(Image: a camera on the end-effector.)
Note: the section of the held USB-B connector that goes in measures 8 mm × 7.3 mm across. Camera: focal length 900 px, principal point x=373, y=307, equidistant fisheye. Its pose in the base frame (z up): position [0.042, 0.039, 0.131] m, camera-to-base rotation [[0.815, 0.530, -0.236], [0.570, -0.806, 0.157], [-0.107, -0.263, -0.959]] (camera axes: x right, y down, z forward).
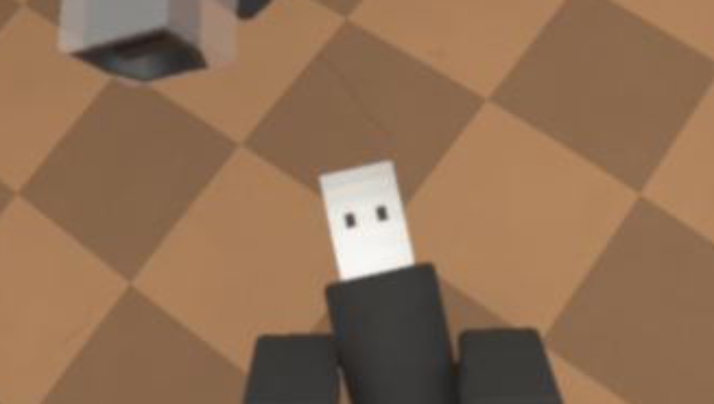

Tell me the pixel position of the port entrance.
x=147, y=58

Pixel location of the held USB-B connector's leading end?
x=355, y=169

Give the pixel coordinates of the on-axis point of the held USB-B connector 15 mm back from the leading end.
x=383, y=298

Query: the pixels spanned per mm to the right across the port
11.1

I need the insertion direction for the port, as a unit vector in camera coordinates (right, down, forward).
[-0.03, -0.99, 0.12]

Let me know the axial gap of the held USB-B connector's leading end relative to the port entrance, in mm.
3.9

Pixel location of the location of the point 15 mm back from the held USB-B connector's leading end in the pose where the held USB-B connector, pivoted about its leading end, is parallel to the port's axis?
x=358, y=301

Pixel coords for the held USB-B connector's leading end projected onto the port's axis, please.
x=145, y=99

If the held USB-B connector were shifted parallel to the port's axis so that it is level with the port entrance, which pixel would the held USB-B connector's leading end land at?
x=354, y=137

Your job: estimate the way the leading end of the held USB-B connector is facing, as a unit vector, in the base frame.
[-0.68, 0.65, 0.33]

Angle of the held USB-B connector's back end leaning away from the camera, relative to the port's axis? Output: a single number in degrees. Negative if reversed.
8.2

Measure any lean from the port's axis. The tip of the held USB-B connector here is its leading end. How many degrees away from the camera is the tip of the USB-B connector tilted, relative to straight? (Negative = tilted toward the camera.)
-8.2°

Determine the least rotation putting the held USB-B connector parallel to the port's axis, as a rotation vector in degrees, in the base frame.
[-10, -5, -10]

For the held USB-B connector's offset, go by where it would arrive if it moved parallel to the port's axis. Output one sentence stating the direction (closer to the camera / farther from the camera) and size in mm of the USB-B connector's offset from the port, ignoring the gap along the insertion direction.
The USB-B connector is 23.8 mm farther from the camera.

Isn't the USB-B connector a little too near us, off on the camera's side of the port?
No

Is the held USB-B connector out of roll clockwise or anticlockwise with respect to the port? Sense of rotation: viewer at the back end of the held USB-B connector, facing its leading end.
clockwise

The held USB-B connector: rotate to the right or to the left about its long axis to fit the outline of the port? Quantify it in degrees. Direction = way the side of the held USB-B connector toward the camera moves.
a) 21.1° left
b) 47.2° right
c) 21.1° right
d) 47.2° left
a

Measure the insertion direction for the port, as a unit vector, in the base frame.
[-0.57, 0.80, 0.15]
